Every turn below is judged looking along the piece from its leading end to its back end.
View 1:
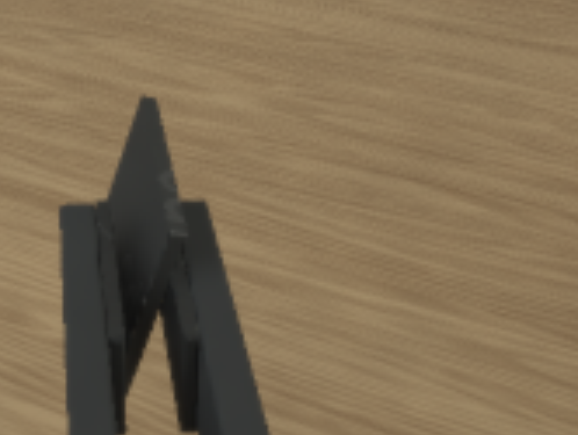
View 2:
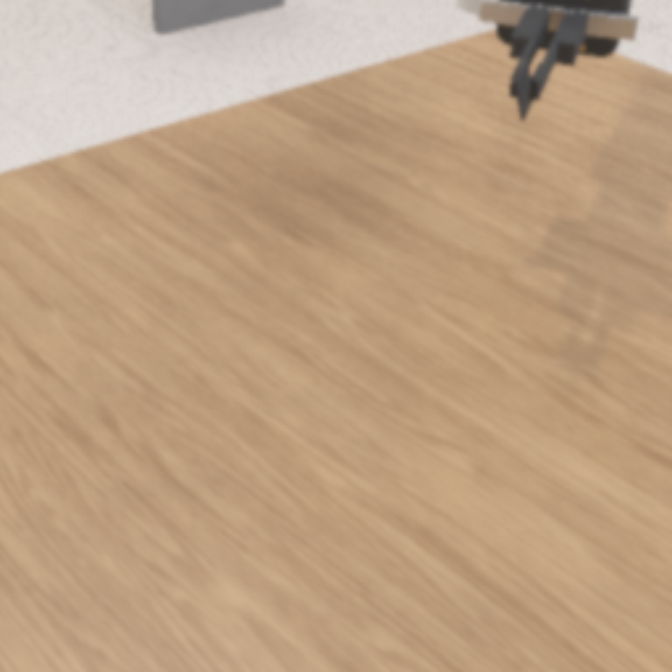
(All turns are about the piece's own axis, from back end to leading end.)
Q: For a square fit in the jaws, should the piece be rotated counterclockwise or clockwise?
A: Clockwise
